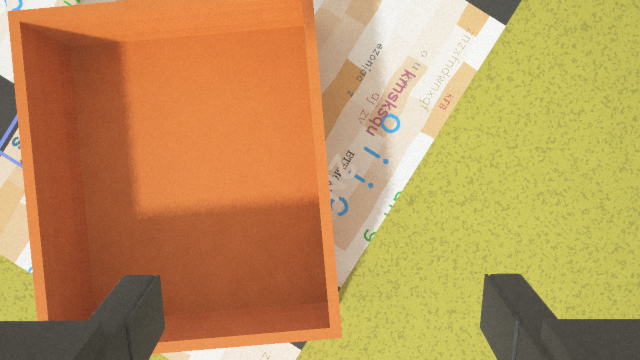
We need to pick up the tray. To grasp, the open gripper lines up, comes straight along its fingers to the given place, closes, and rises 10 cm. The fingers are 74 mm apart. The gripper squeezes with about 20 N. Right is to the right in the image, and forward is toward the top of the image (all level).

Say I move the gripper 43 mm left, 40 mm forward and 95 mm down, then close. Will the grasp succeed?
No.

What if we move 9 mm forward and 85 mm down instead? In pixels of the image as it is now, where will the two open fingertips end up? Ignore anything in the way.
(229, 224) and (414, 223)

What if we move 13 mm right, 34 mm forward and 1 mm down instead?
(218, 157) and (536, 155)

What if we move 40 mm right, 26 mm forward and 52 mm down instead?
(330, 185) and (553, 184)
